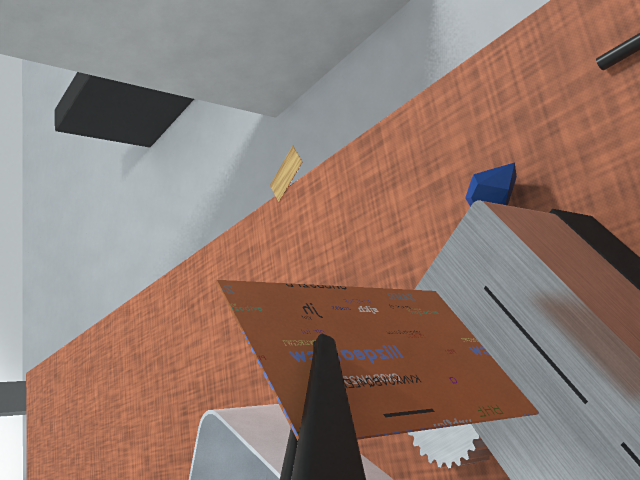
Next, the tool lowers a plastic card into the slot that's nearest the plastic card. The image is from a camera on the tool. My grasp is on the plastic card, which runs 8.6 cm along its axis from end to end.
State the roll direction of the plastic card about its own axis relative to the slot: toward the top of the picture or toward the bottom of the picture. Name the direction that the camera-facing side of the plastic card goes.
Up
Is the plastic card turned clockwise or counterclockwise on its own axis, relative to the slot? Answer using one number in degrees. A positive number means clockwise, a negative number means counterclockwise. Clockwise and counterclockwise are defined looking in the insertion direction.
-2
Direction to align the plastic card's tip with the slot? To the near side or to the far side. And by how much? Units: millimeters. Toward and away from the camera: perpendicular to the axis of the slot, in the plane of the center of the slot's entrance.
0 mm
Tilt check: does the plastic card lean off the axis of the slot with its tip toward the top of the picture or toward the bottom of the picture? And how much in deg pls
0 deg
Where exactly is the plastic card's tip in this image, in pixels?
(482, 347)
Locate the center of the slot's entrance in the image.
(531, 340)
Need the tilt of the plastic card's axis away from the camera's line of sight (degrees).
38 deg
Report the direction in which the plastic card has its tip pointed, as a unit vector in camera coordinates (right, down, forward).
[0.79, 0.08, 0.61]
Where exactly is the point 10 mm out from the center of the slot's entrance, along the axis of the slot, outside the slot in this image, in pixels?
(514, 340)
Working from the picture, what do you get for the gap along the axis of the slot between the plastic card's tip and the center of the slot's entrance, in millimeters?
27 mm
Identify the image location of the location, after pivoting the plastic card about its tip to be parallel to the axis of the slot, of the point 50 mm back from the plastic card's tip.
(365, 351)
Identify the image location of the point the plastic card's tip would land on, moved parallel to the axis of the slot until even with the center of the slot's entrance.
(532, 345)
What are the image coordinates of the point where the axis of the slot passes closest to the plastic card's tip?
(481, 341)
